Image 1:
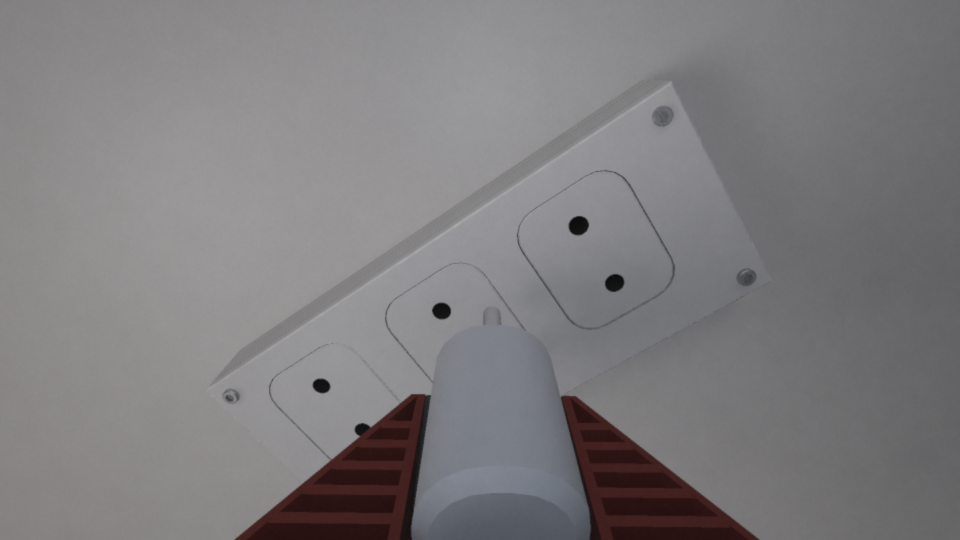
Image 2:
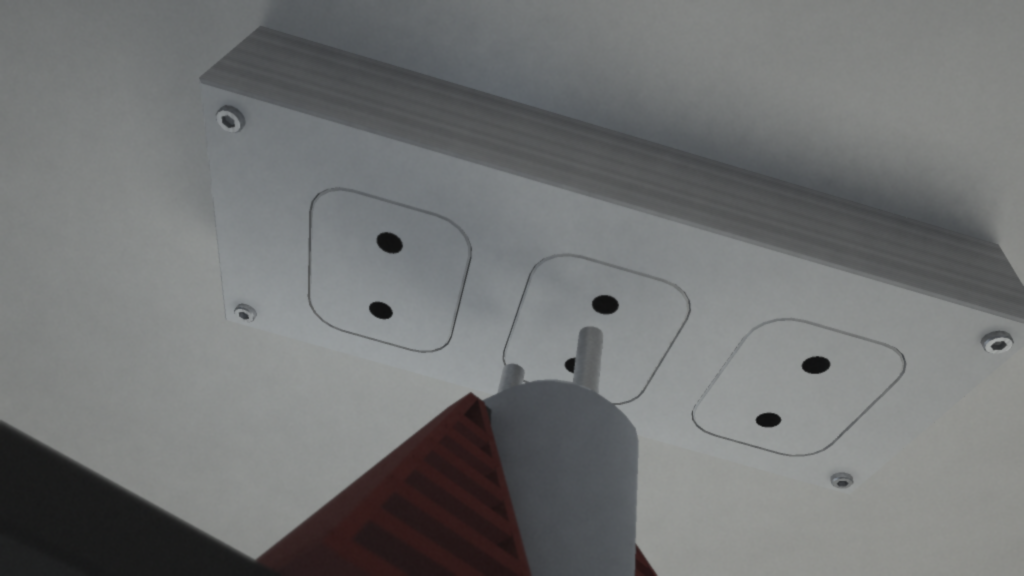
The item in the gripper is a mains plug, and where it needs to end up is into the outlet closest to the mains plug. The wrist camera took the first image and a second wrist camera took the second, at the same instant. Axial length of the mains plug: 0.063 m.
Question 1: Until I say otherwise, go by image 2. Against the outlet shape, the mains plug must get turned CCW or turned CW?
CCW
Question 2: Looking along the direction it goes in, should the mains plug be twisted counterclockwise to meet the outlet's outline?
Yes.
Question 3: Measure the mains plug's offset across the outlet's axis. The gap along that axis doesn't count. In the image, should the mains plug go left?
No
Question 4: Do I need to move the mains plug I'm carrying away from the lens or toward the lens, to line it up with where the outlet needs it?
I need to move it away from the lens.
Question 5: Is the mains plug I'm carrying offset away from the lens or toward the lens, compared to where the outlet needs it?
It's offset toward the lens.
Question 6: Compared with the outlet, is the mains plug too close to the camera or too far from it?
Too close
